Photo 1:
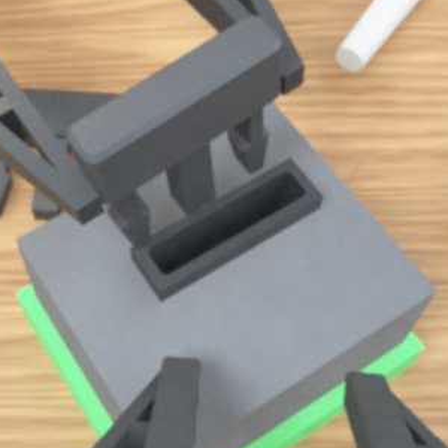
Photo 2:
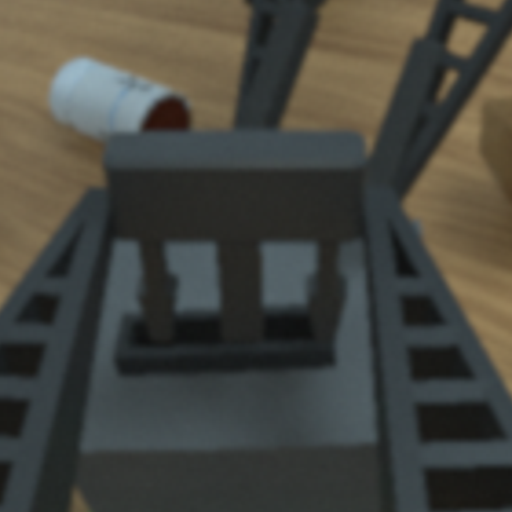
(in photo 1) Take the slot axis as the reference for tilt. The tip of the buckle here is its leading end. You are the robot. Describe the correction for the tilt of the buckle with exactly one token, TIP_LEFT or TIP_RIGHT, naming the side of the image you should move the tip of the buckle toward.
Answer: TIP_LEFT
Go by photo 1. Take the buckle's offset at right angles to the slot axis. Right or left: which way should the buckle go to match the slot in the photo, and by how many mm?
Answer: Right, 8.2 mm
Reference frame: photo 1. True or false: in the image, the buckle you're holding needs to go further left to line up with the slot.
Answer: False
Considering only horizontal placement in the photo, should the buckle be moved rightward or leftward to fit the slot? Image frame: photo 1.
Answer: It should be moved rightward.
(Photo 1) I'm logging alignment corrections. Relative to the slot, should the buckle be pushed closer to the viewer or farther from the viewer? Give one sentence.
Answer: It should be pushed closer to the viewer.
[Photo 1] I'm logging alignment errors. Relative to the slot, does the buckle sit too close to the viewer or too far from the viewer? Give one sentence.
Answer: It sits too far from the viewer.
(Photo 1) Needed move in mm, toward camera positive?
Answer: 1.8 mm
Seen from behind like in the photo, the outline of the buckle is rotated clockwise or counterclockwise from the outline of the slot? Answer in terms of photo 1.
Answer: counterclockwise
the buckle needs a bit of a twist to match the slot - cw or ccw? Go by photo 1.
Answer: cw
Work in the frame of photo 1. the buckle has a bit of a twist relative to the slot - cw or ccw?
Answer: ccw
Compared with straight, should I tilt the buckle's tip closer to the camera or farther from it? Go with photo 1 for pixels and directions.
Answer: Closer to the camera.
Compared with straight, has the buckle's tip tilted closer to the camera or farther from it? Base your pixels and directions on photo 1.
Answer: Farther from the camera.
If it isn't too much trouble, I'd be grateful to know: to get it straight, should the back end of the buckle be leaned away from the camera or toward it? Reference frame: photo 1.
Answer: Away
